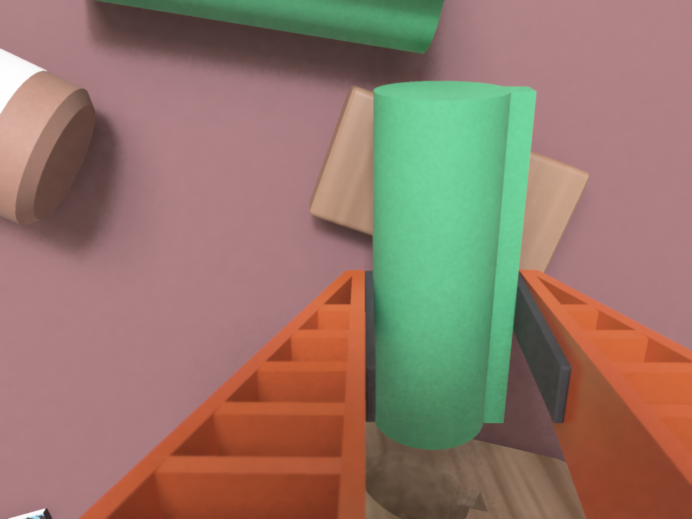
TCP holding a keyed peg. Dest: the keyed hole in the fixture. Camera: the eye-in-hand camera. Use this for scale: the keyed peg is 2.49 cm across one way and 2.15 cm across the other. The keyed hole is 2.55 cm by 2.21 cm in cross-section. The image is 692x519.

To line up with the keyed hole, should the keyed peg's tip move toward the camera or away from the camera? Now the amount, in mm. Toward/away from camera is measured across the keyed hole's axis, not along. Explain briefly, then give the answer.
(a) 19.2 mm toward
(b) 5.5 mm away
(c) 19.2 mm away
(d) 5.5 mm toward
Leading end at (427, 413), keyed hole at (413, 486)
Gap along the axis ≈ 12.5 mm
Pushed straight in, it lands at (407, 466)
Its miss has a component of 15.4 px away from the camera
Scale that way ≈ 2.78 px/mm
Offset = 15.4 / 2.78 = 5.5 mm
So: d
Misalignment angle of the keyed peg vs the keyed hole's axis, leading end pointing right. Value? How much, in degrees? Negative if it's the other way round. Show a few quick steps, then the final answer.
Leading end at (427, 413)
50 mm back along its center line: (438, 162)
If it were straight, that would be at (519, 168)
The difference has a component of 74.9 px left
At about 5.97 px/mm, that's 74.9 / 5.97 = 12.5 mm
Its rear end leans asin(12.5 / 50) = 14° that way, so its leading end points right
So: +14
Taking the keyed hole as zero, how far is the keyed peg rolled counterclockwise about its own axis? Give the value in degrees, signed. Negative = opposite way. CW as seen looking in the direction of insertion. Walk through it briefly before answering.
Across its leading end, its midline runs from (363, 413) to (491, 414)
Matched to the keyed hole, that would run from (363, 416) to (490, 411)
So it's rolled about 4° clockwise
So: -4
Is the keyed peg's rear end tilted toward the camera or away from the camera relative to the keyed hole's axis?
toward
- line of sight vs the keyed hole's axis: 58°
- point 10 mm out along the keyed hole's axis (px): (430, 442)
